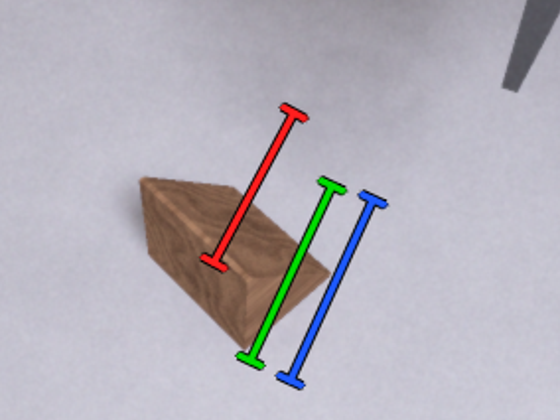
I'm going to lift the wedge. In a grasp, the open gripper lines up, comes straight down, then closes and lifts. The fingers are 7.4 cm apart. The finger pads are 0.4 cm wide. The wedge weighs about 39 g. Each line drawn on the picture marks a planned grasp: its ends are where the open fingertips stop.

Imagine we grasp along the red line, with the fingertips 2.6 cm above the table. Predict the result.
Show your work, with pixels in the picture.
Open fingertips: (213, 262) and (293, 112)
Way in: a finger hits the wedge at (203, 234).
Answer: A finger hits the wedge on the way in.
